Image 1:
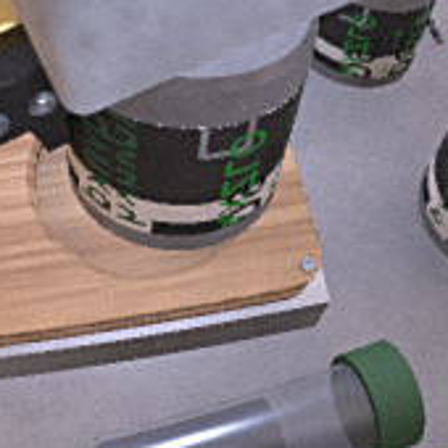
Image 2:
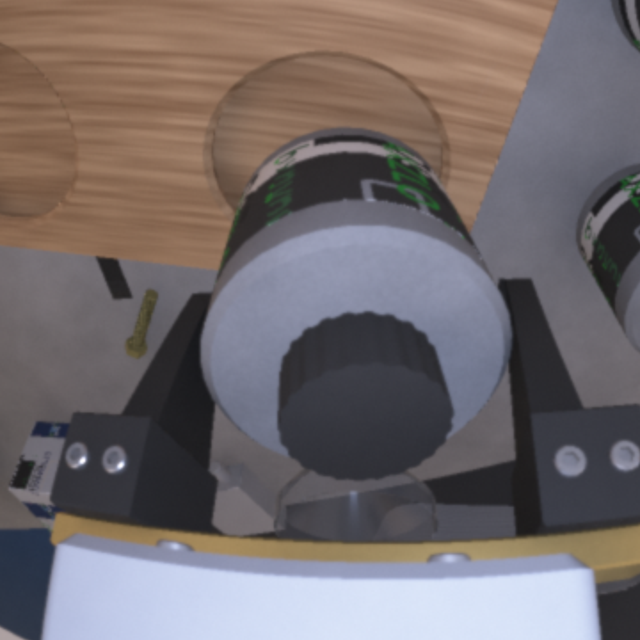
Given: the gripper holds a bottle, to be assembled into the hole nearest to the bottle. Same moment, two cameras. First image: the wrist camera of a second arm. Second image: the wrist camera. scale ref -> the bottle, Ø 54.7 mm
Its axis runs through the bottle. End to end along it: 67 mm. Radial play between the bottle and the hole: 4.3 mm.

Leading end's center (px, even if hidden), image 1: x=172, y=166
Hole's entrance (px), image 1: x=142, y=169
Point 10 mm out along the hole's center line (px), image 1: x=142, y=152
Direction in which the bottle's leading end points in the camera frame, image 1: [-0.04, 0.62, 0.79]
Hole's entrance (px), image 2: x=324, y=169
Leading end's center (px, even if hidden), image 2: x=343, y=228
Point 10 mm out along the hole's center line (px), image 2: x=321, y=190
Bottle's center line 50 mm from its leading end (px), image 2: x=357, y=357
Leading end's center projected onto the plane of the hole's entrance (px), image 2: x=346, y=196
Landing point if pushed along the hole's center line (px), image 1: x=171, y=189

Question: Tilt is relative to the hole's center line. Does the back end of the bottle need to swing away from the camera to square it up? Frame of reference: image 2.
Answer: Yes

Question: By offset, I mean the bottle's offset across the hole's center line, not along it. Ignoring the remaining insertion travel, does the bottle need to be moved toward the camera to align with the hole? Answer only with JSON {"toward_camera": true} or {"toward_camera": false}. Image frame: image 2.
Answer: {"toward_camera": true}

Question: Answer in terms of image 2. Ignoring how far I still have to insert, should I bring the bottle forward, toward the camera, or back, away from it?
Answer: I should bring it forward.

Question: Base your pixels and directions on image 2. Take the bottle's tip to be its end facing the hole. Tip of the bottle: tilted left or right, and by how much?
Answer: Left by 4°

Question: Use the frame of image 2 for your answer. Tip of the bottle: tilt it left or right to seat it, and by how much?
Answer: Right by 4°
